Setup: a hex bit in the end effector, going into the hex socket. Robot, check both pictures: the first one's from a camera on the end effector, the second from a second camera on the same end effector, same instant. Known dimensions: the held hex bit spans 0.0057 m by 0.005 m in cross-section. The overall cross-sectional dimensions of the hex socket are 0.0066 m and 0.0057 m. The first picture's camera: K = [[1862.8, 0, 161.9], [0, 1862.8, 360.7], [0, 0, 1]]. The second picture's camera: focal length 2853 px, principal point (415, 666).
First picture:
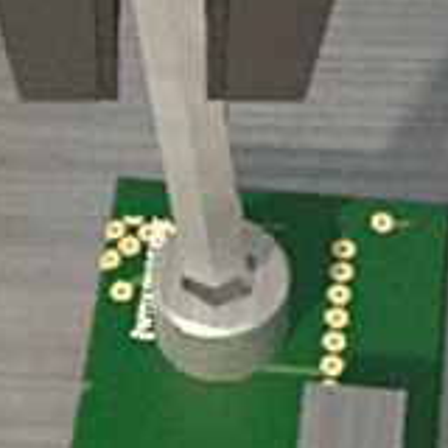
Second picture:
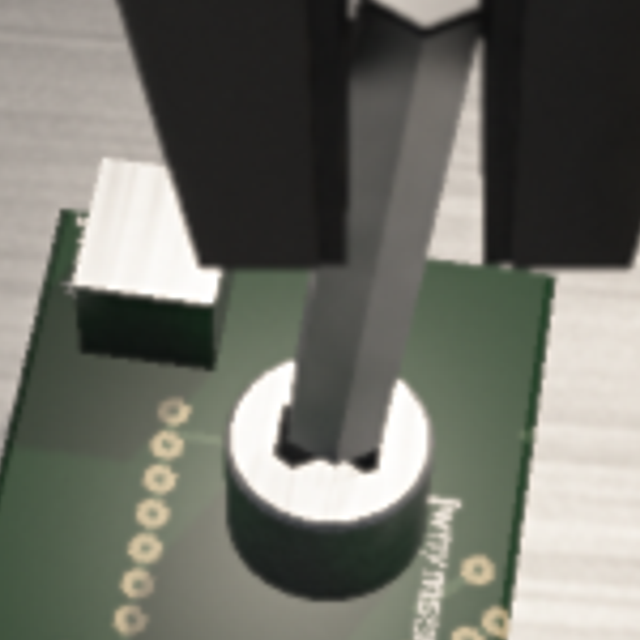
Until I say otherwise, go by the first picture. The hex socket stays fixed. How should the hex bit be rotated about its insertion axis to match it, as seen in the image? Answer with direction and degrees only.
clockwise 8 degrees

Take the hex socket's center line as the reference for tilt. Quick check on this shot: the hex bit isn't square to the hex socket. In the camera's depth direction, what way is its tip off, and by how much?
Toward the camera, 5°

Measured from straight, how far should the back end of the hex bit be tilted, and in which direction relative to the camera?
5°, toward the camera

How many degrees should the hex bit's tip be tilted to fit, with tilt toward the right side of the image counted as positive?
-4°
